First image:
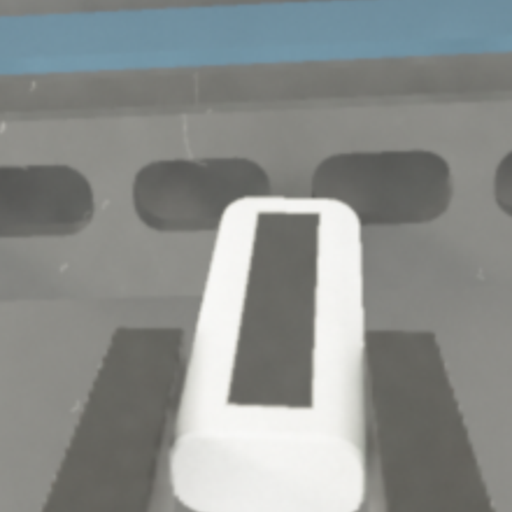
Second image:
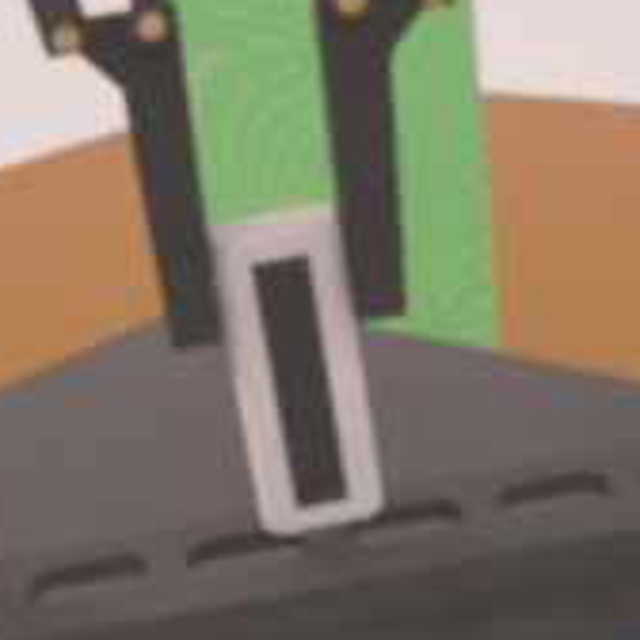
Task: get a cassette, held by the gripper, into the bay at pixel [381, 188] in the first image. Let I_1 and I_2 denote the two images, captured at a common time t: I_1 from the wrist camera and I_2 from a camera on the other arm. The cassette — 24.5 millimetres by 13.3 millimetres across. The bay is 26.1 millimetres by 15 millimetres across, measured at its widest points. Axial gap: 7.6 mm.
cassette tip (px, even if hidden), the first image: (290, 231)
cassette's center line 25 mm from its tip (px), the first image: (282, 308)
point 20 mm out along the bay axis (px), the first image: (392, 240)
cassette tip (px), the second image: (322, 511)
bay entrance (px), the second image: (403, 520)
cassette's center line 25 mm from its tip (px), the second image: (303, 401)
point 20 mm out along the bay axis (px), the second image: (394, 434)
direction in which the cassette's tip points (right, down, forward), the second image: [0.13, 0.86, 0.49]
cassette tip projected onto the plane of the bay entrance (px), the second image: (326, 543)
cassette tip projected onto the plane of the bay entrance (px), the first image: (290, 212)
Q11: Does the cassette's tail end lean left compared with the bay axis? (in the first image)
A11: yes
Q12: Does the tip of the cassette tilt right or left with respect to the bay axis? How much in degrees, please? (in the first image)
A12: 2.8 deg right
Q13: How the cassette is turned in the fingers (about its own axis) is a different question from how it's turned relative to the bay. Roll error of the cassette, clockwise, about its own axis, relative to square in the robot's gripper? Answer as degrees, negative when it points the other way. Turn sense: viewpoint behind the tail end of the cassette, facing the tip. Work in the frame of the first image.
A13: 0.0
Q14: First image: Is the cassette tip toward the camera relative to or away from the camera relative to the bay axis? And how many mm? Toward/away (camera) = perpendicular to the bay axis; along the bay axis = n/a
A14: 3.1 mm away
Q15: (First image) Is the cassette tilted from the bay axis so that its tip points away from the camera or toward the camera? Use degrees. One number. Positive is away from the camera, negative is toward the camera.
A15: -1.0
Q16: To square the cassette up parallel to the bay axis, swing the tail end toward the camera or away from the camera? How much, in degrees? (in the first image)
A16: 1.0 deg toward
